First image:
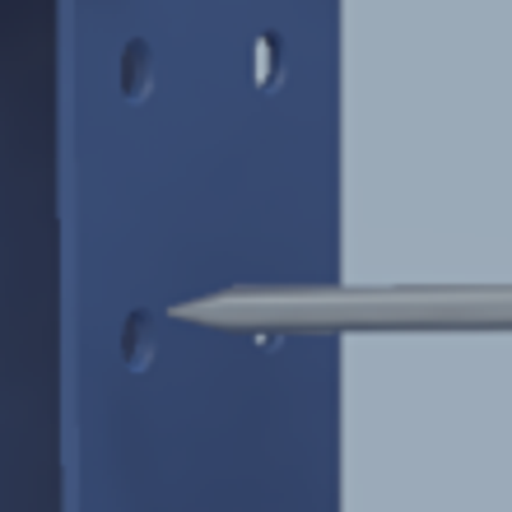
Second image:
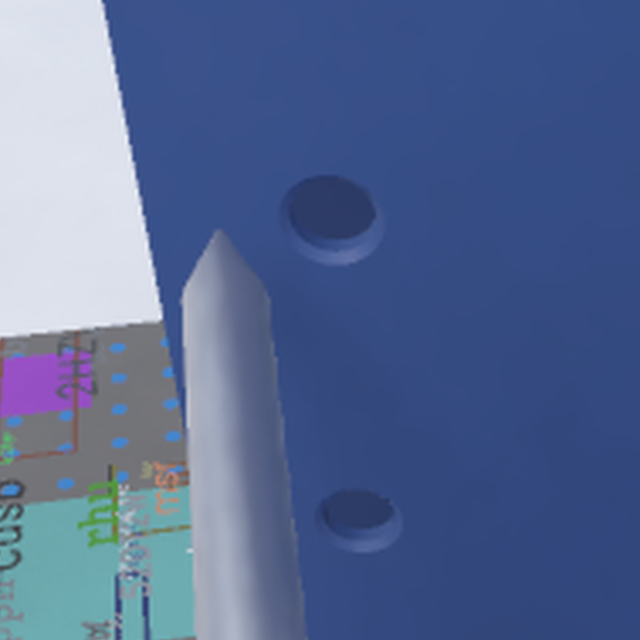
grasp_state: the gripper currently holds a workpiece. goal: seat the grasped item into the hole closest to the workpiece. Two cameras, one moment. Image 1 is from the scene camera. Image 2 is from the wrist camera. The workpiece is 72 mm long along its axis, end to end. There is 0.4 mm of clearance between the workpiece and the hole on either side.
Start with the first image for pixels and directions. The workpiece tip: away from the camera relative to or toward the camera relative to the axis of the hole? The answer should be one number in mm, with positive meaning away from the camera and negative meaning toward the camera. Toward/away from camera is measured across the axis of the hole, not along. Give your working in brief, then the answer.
The first image: tip at (168, 312), hole at (139, 339)
The second image: tip at (220, 235), hole at (331, 221)
Let g be the gap along the axis, d the offset away from the first image's camera, and s the offset downward in the first image
s ≈ -3.2 mm
In the first image it looks 3.1 mm out along the axis: 0.85 g + 0.52 d = 3.1
In the second image it looks -6.9 mm across the axis (right is positive): 0.99 d + 0.11 s = -6.9
Solving: g = 7.7 mm, d = -6.6 mm
Final answer: -6.6
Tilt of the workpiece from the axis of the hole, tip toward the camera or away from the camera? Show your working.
If it were straight, the workpiece would be seen about 59° from end-on
It's seen about 69° from end-on
Its tail end leans 69 - 59 = 10° away from the camera, so its tip points toward the camera
Final answer: toward
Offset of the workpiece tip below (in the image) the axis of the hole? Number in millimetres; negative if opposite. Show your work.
Tip at (168, 312), hole at (139, 339)
Gap along the axis ≈ 7.6 mm
Pushed straight in, it lands at (109, 309)
Its miss has a component of 29.1 px up in the image
Scale that way ≈ 9.01 px/mm
Offset = 29.1 / 9.01 = 3.2 mm
Final answer: -3.2
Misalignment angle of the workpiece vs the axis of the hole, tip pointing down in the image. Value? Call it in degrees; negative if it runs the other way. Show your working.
Tip at (168, 312)
30 mm back along its center line: (423, 308)
If it were straight, that would be at (403, 323)
The difference has a component of 15.9 px up in the image
At about 9.27 px/mm, that's 15.9 / 9.27 = 1.7 mm
Its tail end leans asin(1.7 / 30) = 3° that way, so its tip points down in the image
Final answer: 3
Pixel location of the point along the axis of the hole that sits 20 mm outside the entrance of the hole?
(292, 347)
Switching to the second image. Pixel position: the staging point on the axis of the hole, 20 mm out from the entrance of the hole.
(302, 403)
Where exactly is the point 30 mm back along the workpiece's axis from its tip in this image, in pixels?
(244, 541)
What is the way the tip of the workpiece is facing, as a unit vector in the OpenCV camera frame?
[-0.19, -0.67, 0.72]
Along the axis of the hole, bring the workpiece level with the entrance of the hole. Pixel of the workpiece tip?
(235, 172)
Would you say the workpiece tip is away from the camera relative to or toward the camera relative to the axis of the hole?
toward
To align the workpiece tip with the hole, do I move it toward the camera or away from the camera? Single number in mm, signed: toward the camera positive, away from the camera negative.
-2.1
